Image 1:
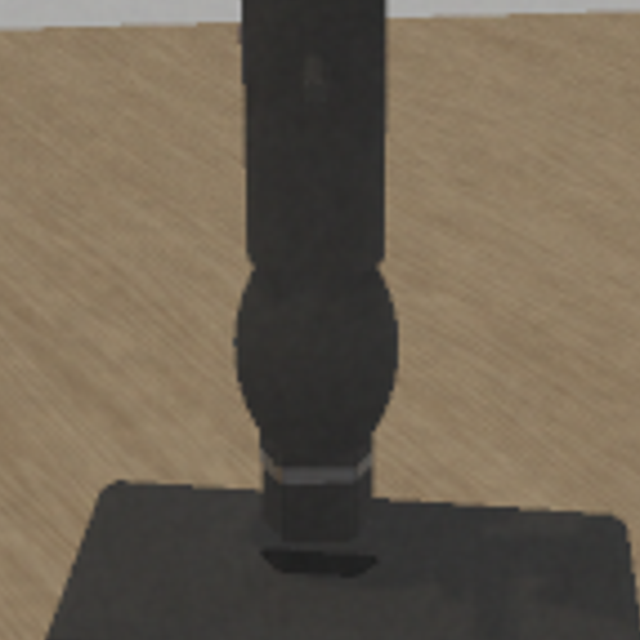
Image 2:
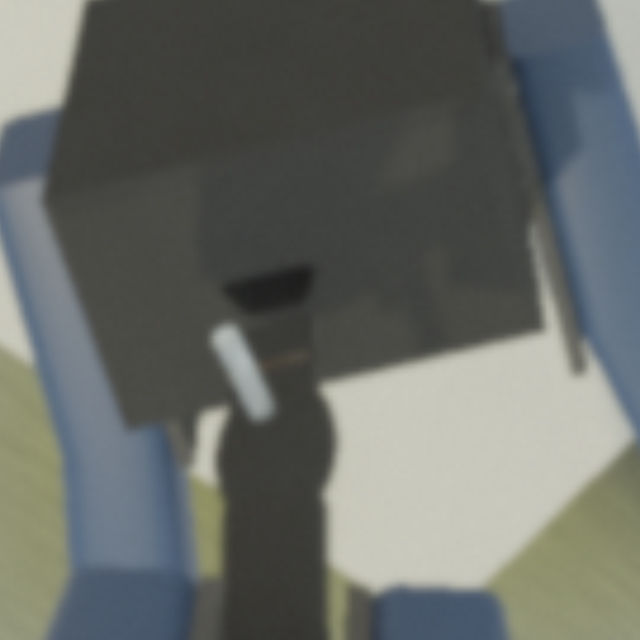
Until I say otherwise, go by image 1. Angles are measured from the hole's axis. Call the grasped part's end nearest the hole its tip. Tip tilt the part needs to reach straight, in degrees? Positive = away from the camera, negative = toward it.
-10°

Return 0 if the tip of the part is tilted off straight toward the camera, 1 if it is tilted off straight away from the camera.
1

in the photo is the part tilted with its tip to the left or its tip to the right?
right

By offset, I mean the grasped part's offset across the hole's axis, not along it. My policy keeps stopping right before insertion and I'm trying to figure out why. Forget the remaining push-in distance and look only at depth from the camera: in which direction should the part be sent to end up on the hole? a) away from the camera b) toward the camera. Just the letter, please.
a
